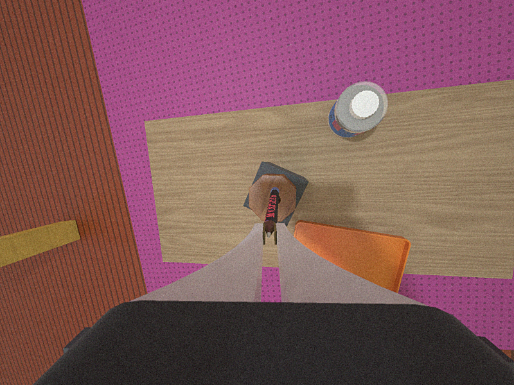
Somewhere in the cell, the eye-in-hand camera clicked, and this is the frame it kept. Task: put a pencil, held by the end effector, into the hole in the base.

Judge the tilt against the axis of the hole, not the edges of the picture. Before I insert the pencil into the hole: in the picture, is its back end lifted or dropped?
Dropped
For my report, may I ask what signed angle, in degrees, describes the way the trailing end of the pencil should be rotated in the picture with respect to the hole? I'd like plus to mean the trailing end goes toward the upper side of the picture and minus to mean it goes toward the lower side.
+6°
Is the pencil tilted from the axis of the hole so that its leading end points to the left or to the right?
left
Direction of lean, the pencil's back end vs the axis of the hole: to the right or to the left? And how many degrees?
3° right
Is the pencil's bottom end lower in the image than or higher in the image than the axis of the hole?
higher
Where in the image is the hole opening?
(274, 199)
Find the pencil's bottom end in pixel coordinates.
(275, 190)
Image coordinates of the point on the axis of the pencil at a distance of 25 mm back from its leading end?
(274, 196)
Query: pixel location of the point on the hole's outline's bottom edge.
(274, 205)
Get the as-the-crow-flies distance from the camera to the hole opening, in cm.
23.9 cm
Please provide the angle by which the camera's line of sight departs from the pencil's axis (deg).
14
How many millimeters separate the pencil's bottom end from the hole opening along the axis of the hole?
Unclear from nearly end-on: about 0 to 24 mm. A side view would help.
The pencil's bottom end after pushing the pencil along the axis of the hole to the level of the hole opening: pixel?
(275, 190)
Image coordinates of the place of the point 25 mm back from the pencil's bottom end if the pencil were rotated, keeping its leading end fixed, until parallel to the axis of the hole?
(272, 193)
